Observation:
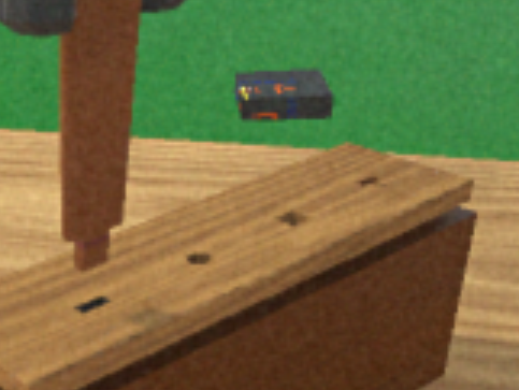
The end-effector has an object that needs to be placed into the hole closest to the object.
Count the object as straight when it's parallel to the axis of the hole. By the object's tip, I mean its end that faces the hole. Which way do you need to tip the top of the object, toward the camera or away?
away
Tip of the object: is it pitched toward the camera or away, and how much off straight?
Away, 10°
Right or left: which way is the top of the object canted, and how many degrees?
Right, 4 degrees
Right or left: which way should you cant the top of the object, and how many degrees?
Left, 4 degrees
